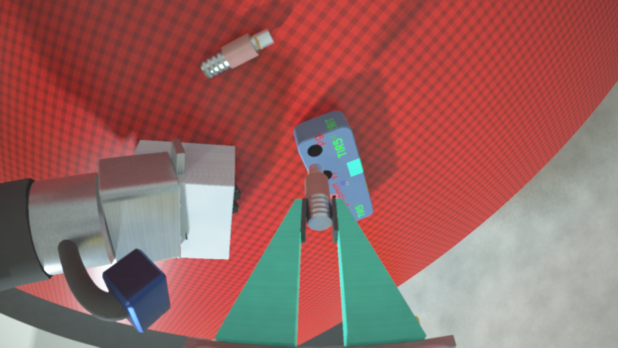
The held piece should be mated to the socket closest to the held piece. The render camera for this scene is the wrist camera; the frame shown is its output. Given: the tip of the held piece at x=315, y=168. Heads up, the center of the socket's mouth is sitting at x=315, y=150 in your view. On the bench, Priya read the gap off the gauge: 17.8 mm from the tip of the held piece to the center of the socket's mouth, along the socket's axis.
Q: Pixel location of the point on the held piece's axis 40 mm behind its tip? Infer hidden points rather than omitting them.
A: x=319, y=216

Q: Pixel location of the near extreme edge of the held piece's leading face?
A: x=313, y=163

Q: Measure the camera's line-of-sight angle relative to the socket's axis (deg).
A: 40°

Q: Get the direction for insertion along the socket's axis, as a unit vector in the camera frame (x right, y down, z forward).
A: [-0.20, -0.67, 0.72]

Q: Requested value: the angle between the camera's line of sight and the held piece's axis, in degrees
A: 43°

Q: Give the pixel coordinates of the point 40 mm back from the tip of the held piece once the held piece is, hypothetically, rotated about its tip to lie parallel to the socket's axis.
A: x=329, y=215

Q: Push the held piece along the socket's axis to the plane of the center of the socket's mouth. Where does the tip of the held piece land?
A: x=310, y=152

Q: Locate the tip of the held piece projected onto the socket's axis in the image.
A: x=320, y=167

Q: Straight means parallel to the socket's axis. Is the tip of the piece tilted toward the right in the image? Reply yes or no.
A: yes

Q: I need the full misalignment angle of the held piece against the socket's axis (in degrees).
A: 8°
